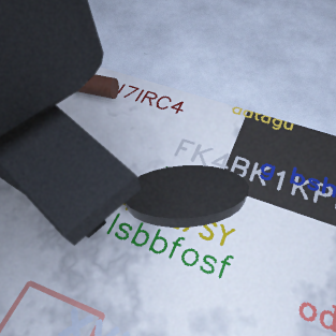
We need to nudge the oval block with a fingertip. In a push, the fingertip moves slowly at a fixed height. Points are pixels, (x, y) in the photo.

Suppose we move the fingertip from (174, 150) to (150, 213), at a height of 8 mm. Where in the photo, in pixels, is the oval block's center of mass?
(186, 196)

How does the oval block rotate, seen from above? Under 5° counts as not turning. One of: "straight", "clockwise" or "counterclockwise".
counterclockwise
